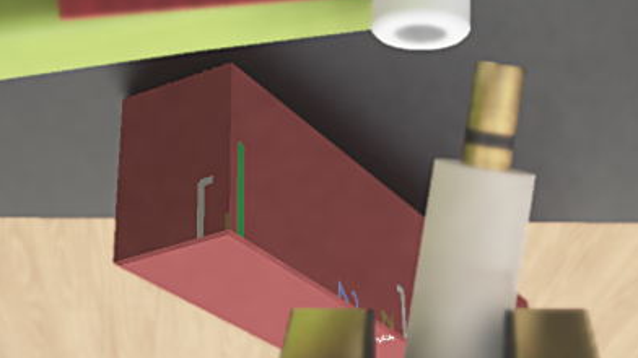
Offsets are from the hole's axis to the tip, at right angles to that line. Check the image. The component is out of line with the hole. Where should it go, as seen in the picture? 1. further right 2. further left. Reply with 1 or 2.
2

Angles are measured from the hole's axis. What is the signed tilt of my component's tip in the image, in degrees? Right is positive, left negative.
9°

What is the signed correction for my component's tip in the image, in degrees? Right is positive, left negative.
-9°

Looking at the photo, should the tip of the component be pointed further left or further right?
It should be pointed further left.

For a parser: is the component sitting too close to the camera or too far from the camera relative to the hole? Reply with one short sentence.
It is too far from the camera.

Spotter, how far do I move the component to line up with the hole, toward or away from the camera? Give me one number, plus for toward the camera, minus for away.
+4.8 mm

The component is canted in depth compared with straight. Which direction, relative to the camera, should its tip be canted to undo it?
Away from the camera

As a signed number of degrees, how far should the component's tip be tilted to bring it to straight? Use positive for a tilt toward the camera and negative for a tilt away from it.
-19°

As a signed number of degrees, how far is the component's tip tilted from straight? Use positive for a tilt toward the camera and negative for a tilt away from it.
+19°
